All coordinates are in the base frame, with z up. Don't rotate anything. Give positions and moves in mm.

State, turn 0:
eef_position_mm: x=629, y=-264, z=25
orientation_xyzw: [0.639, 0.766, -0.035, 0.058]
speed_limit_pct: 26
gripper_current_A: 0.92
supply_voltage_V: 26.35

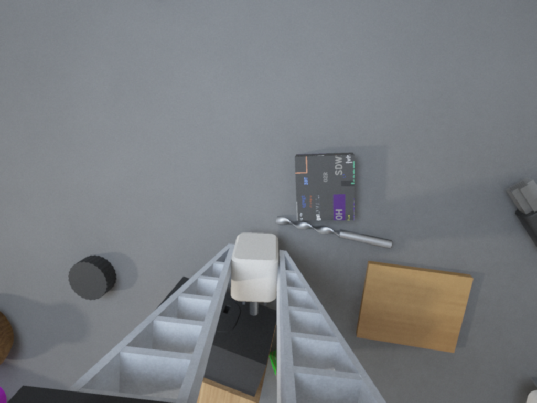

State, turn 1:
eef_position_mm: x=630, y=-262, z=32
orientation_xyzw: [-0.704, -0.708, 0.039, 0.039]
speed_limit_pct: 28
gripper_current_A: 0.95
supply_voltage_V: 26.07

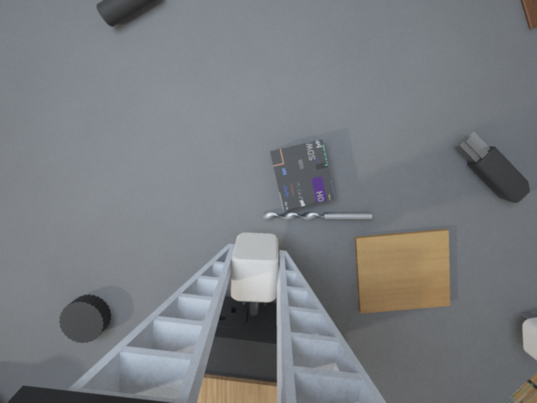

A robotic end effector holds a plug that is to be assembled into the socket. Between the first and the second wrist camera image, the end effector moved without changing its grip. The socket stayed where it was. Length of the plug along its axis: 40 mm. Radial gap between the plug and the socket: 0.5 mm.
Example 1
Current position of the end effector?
x=630, y=-262, z=32
